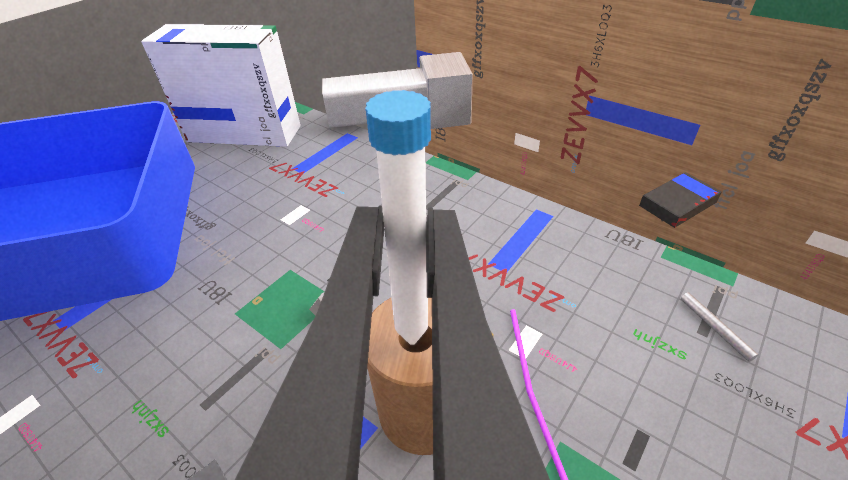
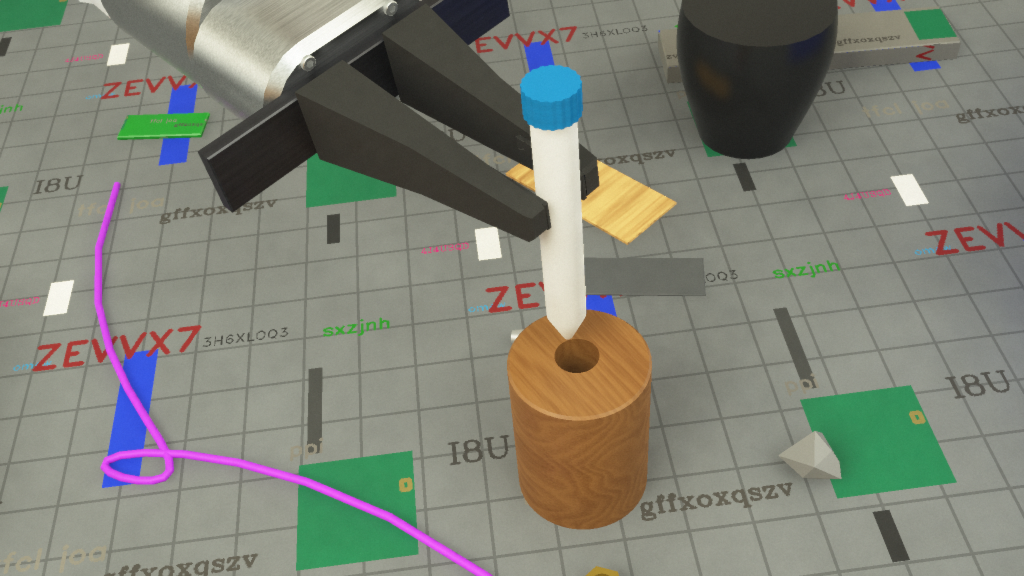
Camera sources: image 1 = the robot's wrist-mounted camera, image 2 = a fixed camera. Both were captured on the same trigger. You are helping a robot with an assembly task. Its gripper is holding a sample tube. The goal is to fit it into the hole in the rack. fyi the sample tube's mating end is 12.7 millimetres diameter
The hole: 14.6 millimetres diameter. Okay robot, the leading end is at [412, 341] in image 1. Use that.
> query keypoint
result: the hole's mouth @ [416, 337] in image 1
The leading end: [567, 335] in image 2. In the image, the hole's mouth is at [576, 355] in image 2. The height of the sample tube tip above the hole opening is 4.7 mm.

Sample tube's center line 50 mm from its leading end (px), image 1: [406, 250]
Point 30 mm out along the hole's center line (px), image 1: [412, 289]
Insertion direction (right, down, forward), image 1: [0.04, 0.72, 0.69]
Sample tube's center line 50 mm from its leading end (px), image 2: [560, 224]
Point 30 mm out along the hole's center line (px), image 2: [574, 291]
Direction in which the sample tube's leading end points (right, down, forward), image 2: [0.09, 0.68, 0.73]
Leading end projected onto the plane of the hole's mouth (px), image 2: [568, 345]
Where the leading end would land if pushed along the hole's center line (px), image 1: [412, 348]
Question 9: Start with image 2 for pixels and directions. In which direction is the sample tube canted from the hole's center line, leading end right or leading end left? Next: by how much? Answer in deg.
Right, 0.9°
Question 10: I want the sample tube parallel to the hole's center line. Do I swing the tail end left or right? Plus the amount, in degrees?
Right, 0.9°
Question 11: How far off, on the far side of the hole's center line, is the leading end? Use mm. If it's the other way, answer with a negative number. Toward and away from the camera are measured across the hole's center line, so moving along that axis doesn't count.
4.6
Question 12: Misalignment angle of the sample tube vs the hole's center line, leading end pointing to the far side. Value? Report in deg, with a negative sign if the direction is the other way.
0.9
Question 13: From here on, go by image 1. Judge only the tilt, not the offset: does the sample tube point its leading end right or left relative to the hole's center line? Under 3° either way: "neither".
neither
